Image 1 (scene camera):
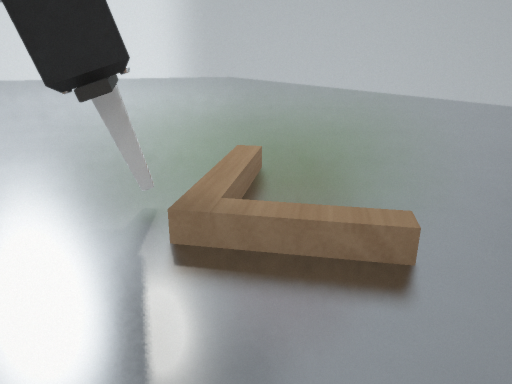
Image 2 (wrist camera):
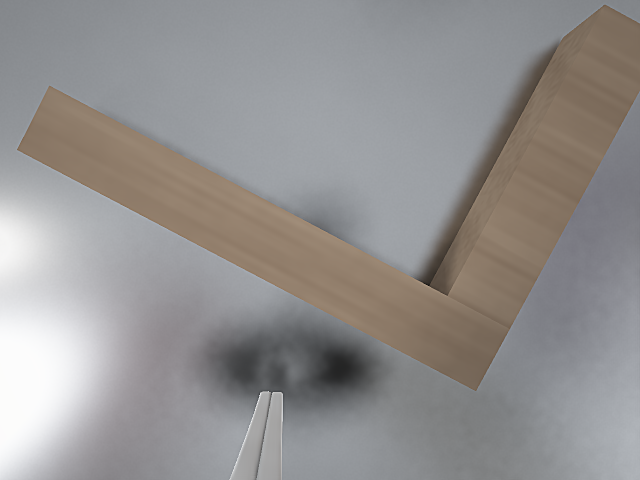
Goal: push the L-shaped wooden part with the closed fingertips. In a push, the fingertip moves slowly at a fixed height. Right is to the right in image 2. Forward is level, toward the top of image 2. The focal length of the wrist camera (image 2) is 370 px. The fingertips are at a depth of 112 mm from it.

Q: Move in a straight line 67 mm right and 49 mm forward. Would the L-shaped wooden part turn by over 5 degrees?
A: Yes.

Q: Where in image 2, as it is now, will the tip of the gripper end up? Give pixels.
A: (497, 239)
